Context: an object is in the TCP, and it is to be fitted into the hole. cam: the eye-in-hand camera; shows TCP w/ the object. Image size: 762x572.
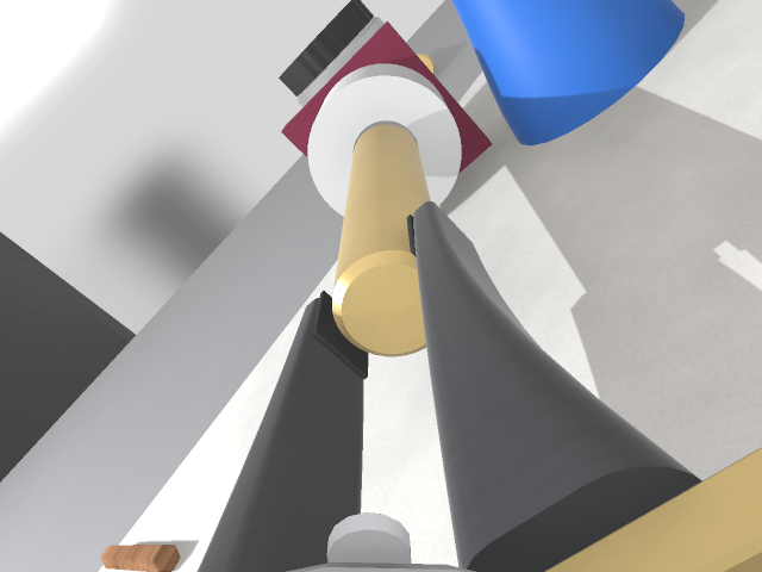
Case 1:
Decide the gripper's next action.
It's lined up and straight, so guide it straight in.
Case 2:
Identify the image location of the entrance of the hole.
[386, 154]
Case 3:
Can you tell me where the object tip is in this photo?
[386, 156]
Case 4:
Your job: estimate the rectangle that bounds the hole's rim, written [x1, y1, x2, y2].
[353, 120, 419, 186]
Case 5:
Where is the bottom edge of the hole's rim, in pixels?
[386, 186]
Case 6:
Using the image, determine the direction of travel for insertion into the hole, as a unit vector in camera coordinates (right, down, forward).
[0.00, -0.45, 0.89]
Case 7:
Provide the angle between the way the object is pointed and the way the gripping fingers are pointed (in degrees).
0 deg
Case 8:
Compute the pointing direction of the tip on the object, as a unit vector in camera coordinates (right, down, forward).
[0.00, -0.46, 0.89]
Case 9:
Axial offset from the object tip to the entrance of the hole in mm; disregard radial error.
Can't tell exactly when looking along the axis: probably 0 to 10 mm. A side view would settle it.
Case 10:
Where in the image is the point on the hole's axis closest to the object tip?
[386, 156]
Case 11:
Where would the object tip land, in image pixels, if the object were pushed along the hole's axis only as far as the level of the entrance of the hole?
[386, 154]
